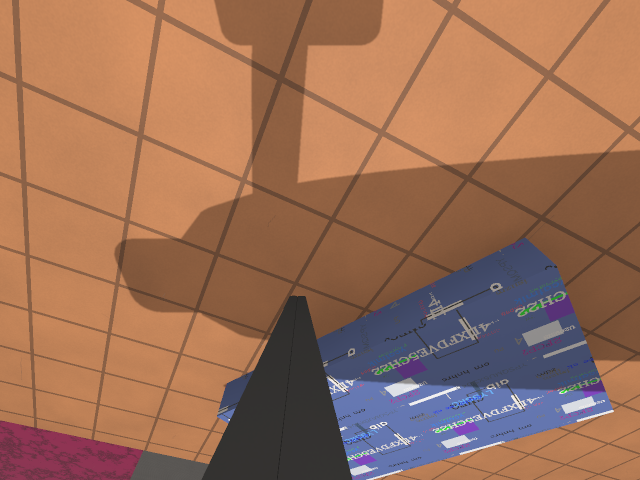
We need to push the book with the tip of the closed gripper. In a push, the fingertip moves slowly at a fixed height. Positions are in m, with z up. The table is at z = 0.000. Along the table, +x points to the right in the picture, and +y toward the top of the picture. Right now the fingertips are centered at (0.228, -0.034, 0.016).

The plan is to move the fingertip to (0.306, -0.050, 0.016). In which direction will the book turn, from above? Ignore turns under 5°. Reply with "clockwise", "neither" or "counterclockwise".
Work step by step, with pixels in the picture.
The push goes from (298, 302) to (466, 329).
In the picture, it goes mostly right.
The center of mass is at (407, 396). Projected to the push's height, it's at (409, 406).
The push's line passes above the center of mass.
Pushing right, above the center of mass, turns it clockwise.
Answer: clockwise

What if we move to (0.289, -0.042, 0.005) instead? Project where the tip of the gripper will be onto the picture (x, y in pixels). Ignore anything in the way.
(427, 299)

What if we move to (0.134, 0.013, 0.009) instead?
(44, 196)

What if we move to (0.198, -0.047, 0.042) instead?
(216, 375)
